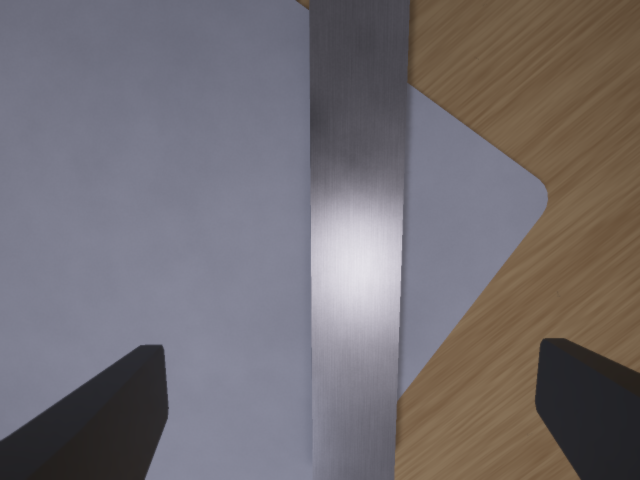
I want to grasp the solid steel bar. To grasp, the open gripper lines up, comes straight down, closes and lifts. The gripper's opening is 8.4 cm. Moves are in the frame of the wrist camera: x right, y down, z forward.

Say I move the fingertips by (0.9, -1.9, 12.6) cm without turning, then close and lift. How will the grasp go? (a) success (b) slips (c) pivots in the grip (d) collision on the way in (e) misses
a

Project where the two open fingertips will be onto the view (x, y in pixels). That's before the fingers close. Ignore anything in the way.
(266, 265) and (444, 262)

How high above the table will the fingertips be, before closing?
1.0 cm
